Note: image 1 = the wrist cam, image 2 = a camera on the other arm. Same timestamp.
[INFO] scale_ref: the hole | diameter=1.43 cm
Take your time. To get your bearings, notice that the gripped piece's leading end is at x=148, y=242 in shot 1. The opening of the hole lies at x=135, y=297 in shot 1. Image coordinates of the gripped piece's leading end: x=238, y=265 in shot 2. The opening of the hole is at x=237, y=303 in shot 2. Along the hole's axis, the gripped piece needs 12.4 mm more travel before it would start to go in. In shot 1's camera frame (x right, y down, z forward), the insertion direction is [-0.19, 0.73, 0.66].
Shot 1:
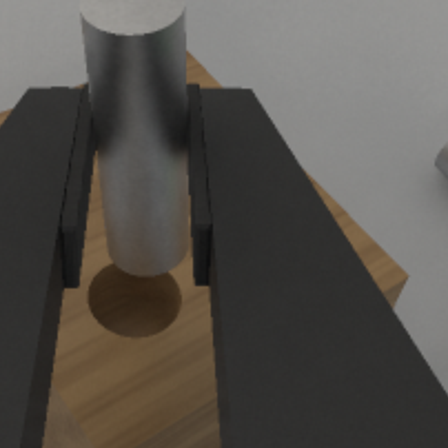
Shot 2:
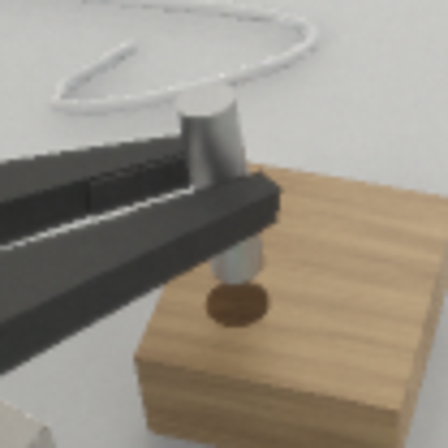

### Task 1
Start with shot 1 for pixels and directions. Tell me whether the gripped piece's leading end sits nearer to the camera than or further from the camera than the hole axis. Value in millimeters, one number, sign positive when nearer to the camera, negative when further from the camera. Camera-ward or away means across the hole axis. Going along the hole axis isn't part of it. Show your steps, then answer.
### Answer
Shot 1: tip at x=148, y=242, hole at x=135, y=297
Shot 2: tip at x=238, y=265, hole at x=237, y=303
Let g be the gap along the axis, d the offset away from shot 1's camera, and s the offset to the right in shot 1
s ≈ 0.5 mm
In shot 1 it looks 7.8 mm out along the axis: 0.58 g + 0.82 d = 7.8
In shot 2 it looks 0.9 mm across the axis (right is positive): 0.89 d + 0.46 s = 0.9
Solving: g = 12.4 mm, d = 0.8 mm
Final answer: -0.8
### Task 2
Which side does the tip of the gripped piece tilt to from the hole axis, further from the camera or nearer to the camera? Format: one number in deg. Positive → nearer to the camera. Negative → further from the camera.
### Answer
-1
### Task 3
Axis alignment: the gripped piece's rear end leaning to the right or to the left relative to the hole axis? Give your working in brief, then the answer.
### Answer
Tip at x=148, y=242
30 mm back along its center line: x=138, y=87
If it were straight, that would be at x=175, y=89
The difference has a component of 37.3 px to the left
At about 8.28 px/mm, that's 37.3 / 8.28 = 4.5 mm
Its rear end leans asin(4.5 / 30) = 9° that way, so its tip points to the right
Final answer: Left
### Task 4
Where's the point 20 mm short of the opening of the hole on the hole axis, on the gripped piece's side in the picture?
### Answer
x=149, y=211
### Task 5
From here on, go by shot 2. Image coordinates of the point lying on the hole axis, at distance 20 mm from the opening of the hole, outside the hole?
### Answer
x=231, y=241
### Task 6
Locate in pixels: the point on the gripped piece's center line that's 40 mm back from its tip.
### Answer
x=207, y=111
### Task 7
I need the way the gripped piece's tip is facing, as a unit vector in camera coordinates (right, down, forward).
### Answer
[0.11, 0.65, 0.75]
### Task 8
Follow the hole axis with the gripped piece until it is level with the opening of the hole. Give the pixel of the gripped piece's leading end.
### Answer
x=241, y=303
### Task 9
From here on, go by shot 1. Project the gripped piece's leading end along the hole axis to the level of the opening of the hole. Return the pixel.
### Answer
x=139, y=293
